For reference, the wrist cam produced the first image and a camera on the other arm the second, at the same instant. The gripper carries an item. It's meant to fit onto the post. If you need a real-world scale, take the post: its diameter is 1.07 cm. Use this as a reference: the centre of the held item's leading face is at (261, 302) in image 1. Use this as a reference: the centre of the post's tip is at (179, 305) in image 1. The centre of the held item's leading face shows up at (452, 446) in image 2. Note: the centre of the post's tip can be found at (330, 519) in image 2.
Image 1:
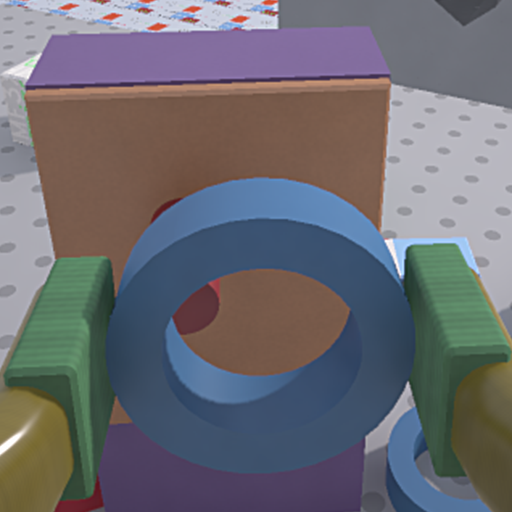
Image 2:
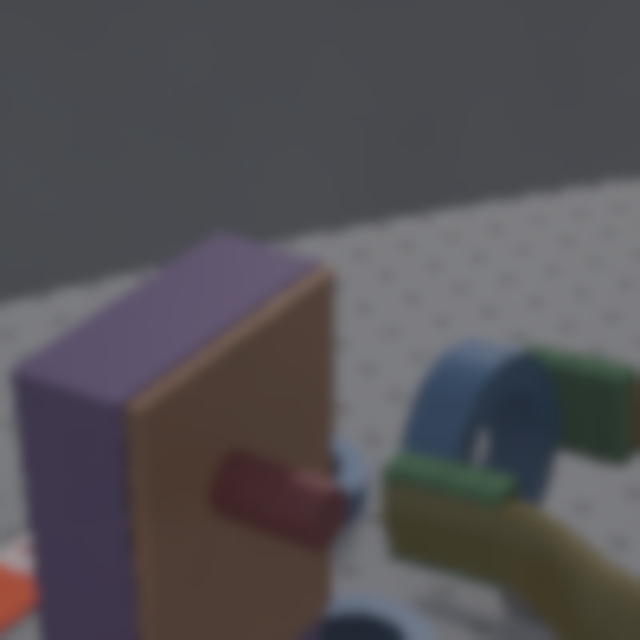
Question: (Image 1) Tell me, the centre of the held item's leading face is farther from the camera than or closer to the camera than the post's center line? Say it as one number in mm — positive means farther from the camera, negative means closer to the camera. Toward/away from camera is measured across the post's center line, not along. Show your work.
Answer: Image 1: leading end at (261, 302), post at (179, 305)
Image 2: leading end at (452, 446), post at (330, 519)
Let g be the gap along the axis, d the offset away from image 1's camera, and s the offset to the right in image 1
s ≈ 10.0 mm
In image 1 it looks -0.6 mm out along the axis: 0.67 g + 0.74 d - 0.05 s = -0.6
In image 2 it looks -15.9 mm across the axis (down is positive): 0.82 d - 0.58 s = -15.9
Solving: g = 13.5 mm, d = -12.3 mm
Answer: -12.3

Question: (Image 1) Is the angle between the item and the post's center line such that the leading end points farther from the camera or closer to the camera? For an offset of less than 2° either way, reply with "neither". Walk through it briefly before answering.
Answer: Leading end at (261, 302)
10 mm back along its center line: (263, 360)
If it were straight, that would be at (265, 370)
The difference has a component of 9.2 px closer to the camera
At about 7.22 px/mm, that's 9.2 / 7.22 = 1.3 mm
Its tail end leans asin(1.3 / 10) = 7° that way, so its leading end points farther from the camera
Answer: Farther

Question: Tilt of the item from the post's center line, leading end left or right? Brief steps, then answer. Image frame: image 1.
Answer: Leading end at (261, 302)
10 mm back along its center line: (263, 360)
If it were straight, that would be at (265, 370)
The difference has a component of 3.0 px left
At about 9.93 px/mm, that's 3.0 / 9.93 = 0.3 mm
Its tail end leans asin(0.3 / 10) = 2° that way, so its leading end points right
Answer: Right
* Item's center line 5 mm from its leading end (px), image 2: (483, 453)
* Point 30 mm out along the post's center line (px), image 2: (514, 588)
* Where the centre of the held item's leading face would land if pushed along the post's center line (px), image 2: (370, 418)
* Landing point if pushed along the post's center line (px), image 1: (257, 230)
